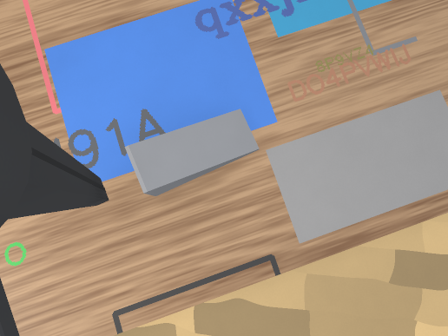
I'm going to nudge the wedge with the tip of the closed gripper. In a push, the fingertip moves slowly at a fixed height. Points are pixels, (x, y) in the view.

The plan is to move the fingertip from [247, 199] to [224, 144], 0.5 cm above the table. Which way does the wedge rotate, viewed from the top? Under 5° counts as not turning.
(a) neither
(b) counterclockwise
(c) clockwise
b
